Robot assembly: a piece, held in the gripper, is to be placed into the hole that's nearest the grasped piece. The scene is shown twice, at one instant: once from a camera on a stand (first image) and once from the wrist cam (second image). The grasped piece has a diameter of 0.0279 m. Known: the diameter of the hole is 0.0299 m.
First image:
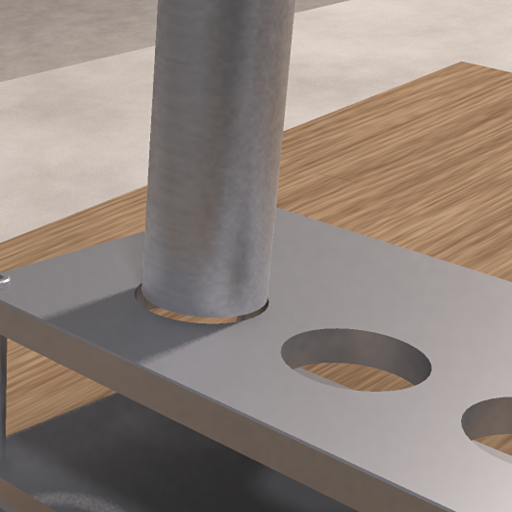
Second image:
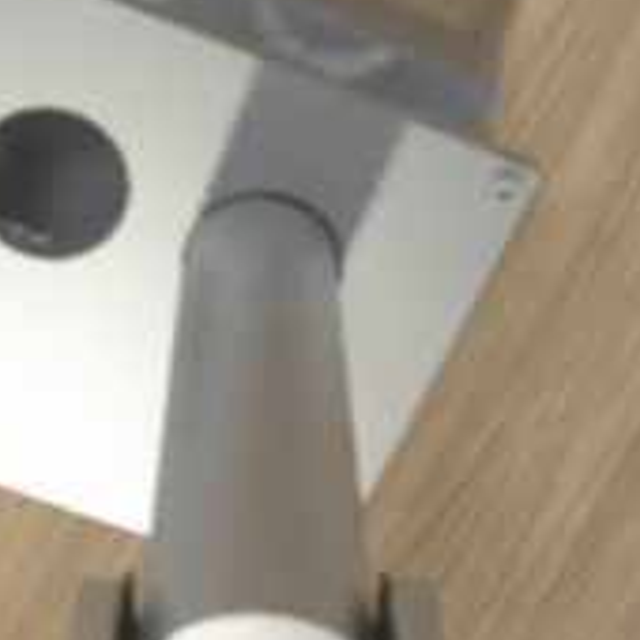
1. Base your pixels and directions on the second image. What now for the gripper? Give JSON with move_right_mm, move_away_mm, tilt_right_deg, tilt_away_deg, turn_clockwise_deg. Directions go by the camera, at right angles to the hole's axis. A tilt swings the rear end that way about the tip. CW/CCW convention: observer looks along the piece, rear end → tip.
{"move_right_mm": 0.7, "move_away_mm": 0.1, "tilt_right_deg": 0, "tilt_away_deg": 0, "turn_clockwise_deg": 0}
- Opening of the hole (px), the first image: (201, 297)
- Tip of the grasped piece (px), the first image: (204, 292)
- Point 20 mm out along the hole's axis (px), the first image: (207, 211)
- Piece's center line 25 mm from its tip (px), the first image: (212, 184)
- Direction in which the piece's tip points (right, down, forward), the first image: [-0.04, 0.94, 0.35]
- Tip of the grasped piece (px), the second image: (258, 269)
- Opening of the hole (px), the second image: (262, 266)
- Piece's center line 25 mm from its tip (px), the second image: (258, 334)
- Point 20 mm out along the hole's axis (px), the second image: (262, 318)
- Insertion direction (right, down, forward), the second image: [0.00, -0.40, 0.92]
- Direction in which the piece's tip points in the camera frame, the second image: [0.00, -0.40, 0.92]
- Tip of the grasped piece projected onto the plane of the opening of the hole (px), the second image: (258, 266)
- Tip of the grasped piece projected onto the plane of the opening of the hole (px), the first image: (203, 297)
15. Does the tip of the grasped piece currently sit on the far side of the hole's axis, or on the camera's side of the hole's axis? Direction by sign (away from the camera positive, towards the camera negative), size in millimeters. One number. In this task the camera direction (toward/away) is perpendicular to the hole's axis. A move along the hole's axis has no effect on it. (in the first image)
0
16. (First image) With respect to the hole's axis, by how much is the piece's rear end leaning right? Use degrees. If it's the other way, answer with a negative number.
0
